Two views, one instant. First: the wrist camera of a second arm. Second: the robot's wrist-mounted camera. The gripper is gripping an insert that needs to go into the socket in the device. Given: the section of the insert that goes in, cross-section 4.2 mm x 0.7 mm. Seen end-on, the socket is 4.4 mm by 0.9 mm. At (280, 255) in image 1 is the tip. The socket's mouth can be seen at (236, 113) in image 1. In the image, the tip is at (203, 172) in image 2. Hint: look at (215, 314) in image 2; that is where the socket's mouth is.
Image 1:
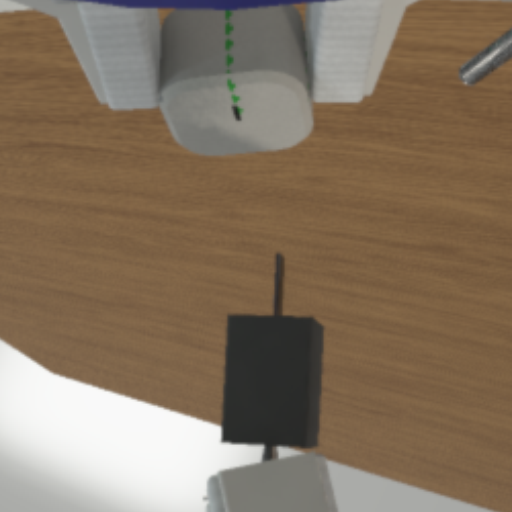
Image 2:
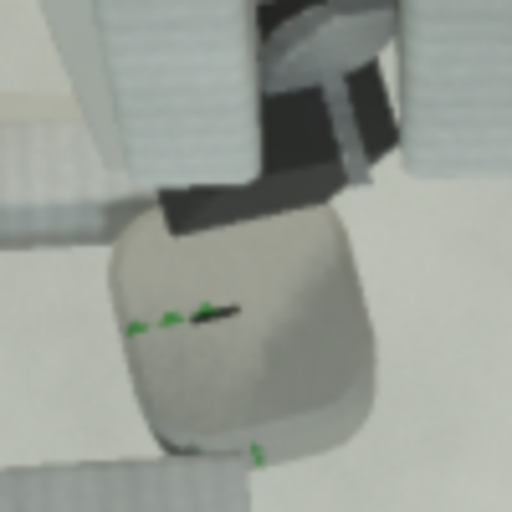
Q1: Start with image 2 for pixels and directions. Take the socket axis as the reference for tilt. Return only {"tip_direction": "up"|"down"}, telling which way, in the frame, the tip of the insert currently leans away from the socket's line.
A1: {"tip_direction": "up"}

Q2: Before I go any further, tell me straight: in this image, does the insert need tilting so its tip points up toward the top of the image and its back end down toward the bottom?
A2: No

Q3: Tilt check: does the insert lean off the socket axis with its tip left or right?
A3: Left

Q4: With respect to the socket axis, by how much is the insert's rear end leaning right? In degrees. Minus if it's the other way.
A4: +16

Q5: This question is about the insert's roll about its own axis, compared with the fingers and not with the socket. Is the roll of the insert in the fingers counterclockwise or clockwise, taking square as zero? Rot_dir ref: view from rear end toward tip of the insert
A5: Counterclockwise

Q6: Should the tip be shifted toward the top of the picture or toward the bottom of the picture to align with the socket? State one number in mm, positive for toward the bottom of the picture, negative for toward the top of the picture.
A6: +6.1

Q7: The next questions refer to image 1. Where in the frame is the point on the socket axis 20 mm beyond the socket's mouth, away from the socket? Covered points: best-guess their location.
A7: (237, 228)

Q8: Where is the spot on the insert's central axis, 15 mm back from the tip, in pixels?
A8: (275, 361)

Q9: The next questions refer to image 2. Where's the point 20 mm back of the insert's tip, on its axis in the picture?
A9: (265, 106)

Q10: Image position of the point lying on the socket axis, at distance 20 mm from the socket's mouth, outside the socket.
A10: (200, 260)

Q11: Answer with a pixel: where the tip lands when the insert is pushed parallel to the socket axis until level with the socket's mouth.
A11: (220, 246)

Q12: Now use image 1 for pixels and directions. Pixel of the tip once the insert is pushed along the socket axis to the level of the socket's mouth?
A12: (276, 116)

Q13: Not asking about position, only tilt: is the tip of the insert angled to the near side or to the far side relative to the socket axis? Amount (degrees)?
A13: 16° to the near side

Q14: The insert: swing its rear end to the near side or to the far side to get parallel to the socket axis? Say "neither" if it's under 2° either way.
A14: Near side
